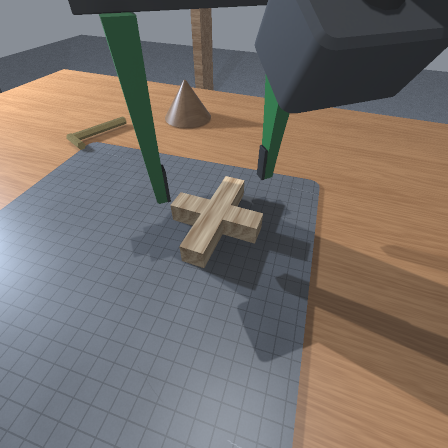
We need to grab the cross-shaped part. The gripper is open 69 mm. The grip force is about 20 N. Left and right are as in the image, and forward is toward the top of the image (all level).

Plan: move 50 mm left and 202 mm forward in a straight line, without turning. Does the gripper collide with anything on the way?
No
